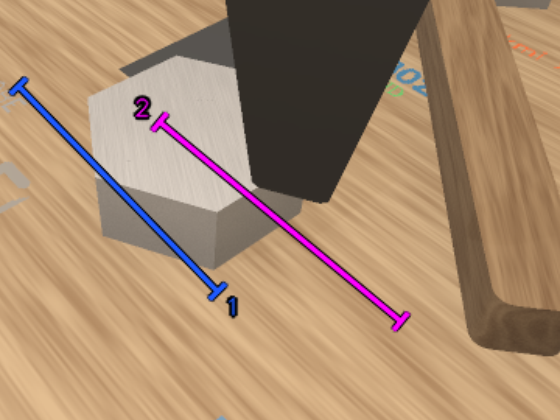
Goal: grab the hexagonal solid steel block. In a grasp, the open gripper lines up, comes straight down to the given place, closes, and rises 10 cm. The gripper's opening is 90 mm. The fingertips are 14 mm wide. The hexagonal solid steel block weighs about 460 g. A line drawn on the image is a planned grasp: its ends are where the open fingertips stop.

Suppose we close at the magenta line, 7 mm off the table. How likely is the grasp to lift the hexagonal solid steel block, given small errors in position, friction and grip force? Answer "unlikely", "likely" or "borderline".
unlikely
